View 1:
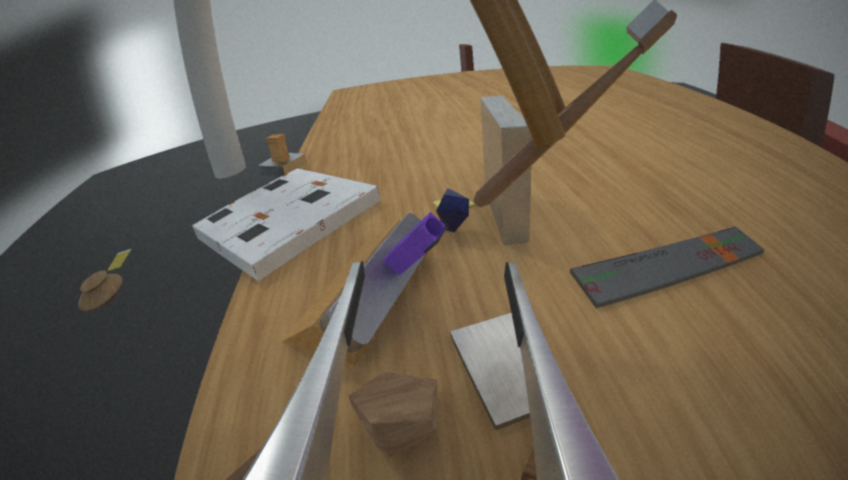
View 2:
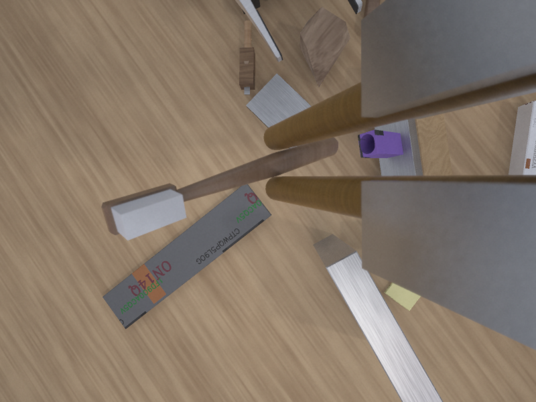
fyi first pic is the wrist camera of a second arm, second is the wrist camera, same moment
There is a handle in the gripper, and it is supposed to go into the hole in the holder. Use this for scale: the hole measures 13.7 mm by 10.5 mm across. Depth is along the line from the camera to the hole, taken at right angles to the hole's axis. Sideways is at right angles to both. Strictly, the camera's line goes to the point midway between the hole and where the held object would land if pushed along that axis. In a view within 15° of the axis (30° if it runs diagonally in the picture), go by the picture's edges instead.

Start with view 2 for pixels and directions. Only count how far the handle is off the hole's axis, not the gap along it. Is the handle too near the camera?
No
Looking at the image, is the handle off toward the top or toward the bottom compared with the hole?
It's off toward the bottom of the image.
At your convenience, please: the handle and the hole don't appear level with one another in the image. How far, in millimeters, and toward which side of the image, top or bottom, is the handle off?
Toward the bottom, 2.0 mm
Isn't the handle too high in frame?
No
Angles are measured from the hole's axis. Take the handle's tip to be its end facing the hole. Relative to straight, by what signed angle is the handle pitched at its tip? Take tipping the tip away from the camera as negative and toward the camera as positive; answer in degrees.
-3.9°
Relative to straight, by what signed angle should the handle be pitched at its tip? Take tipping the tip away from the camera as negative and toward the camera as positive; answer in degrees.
+3.9°
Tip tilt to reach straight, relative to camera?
3.9° toward the camera.
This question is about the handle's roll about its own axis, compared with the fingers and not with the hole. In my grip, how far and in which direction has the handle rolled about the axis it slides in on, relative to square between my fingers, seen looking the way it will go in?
11.6° clockwise
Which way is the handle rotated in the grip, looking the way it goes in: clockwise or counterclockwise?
clockwise
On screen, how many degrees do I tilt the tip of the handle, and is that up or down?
12.2°, down
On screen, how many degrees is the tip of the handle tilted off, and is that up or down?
12.2°, up
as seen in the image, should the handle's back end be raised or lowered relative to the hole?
it should be raised.
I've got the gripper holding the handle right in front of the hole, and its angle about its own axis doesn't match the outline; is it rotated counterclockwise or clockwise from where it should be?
It's rotated 20.5° clockwise from where it should be.
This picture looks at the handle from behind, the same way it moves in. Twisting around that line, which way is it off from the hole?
Clockwise.
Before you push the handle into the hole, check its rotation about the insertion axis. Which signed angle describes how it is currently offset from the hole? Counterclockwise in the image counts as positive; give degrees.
-20.5°
